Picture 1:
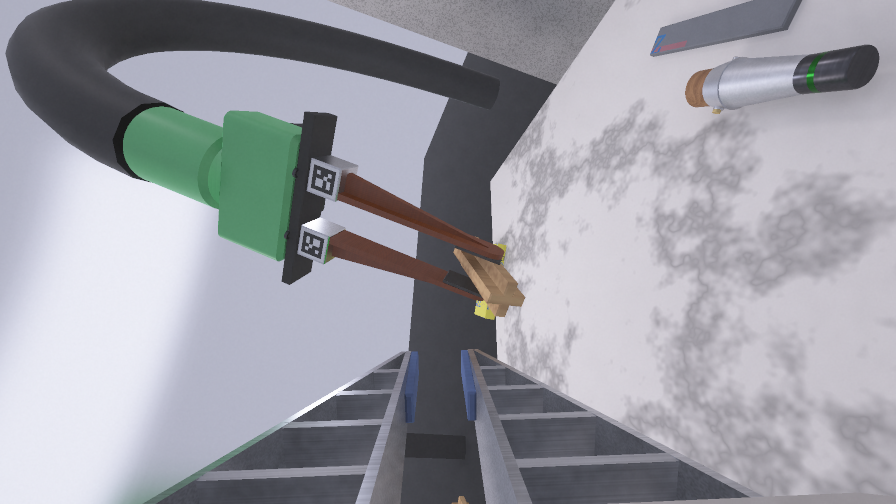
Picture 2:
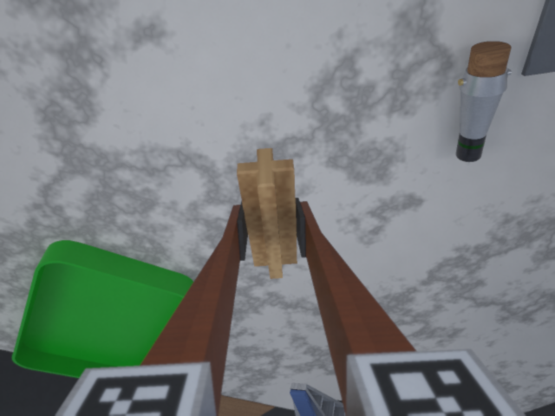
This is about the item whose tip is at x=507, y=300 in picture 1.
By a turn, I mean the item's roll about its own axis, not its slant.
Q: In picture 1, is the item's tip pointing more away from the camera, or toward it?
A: Toward
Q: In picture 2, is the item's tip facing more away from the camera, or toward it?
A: Away
